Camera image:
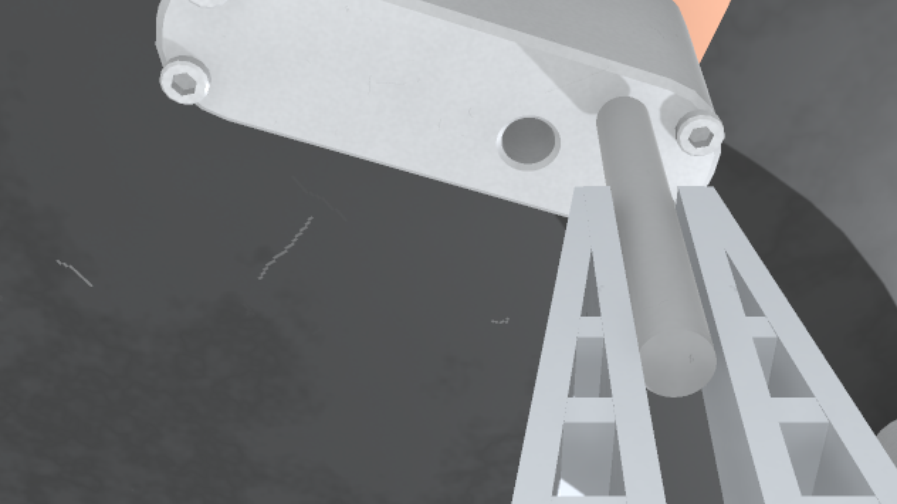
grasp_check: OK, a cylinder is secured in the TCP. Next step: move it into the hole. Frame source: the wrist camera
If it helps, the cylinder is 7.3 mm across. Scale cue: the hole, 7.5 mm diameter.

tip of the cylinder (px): [623, 121]
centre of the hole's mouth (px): [528, 143]
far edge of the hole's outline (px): [531, 166]
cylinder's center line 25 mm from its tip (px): [640, 200]
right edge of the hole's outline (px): [555, 140]
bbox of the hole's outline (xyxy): [501, 120, 555, 166]
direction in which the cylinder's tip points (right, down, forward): [0.02, -0.45, 0.89]
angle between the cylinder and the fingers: 9°
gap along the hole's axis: 1.9 mm
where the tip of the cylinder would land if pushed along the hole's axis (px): [621, 114]
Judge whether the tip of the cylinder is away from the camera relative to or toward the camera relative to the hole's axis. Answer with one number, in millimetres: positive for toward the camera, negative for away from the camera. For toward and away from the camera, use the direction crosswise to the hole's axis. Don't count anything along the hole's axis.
2.6
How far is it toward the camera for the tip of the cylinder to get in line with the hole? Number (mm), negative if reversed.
-2.6
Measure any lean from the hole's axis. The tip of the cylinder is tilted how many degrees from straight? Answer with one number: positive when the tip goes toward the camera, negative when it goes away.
-8°
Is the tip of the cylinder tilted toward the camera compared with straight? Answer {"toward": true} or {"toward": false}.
{"toward": false}
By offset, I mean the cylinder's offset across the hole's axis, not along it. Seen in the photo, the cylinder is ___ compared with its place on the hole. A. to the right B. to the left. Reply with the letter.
A
